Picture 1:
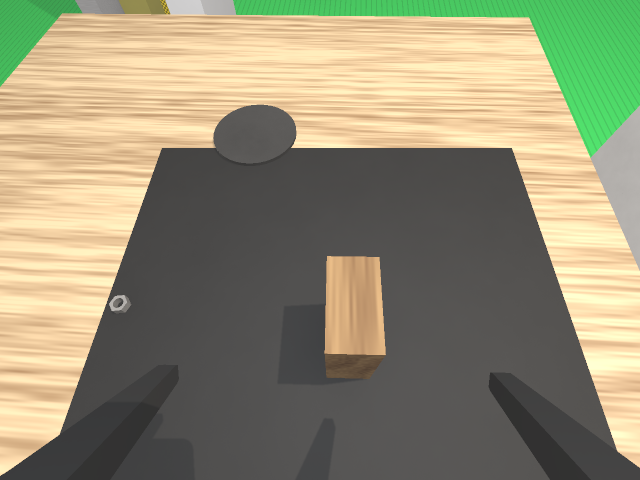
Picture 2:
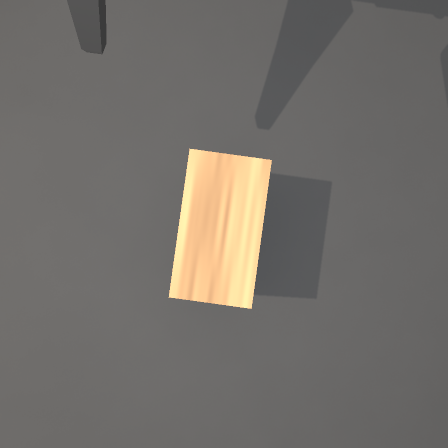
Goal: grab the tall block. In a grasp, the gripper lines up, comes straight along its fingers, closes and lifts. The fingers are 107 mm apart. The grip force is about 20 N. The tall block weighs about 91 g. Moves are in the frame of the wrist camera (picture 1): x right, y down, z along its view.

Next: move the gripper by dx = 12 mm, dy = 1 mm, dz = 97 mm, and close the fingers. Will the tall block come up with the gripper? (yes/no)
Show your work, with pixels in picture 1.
Open fingertips: (260, 314) and (430, 317)
Their height above the table: 57 mm
Way in: clear.
The fingers overlap it by 39 mm from their tips.
Width at the pads: 31 mm
Once gripped, the pads press on it head-on.
Weight: about 91 g
Center of mass: (350, 323)
The pads can hold that.
Answer: yes

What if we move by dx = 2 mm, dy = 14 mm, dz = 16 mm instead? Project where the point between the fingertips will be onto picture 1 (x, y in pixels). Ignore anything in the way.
(336, 394)

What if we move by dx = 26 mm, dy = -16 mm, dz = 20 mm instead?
(393, 317)

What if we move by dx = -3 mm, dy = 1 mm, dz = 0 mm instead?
(323, 378)
